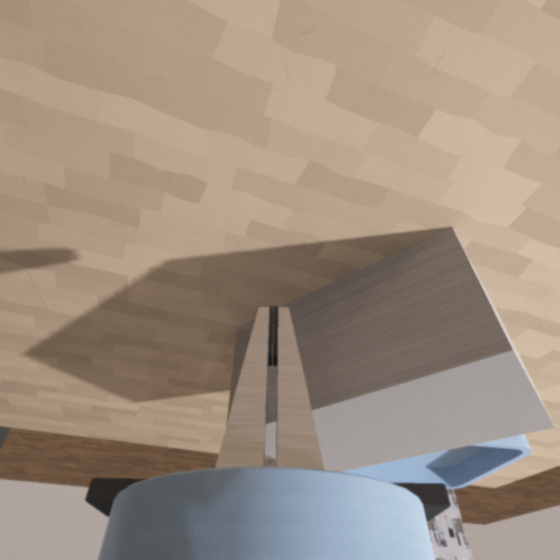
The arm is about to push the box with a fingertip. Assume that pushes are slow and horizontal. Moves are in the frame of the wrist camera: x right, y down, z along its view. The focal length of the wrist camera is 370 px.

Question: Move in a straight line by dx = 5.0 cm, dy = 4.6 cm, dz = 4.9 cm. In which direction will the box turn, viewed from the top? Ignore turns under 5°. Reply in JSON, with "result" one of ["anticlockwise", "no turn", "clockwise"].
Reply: {"result": "no turn"}

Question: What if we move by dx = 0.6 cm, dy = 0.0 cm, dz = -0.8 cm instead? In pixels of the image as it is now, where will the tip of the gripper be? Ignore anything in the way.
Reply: (289, 313)

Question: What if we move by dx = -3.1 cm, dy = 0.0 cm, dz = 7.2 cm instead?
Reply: (224, 301)

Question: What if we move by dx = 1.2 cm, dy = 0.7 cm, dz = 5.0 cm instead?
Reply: (296, 316)

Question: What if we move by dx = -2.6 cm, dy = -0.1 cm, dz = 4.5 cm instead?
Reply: (227, 301)

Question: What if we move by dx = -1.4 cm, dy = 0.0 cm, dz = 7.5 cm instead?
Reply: (253, 301)

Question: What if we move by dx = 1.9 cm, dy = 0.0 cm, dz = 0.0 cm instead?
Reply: (318, 311)

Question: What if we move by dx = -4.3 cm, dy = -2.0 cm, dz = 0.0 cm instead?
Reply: (170, 264)

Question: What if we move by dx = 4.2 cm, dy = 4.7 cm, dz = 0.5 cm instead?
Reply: (371, 418)
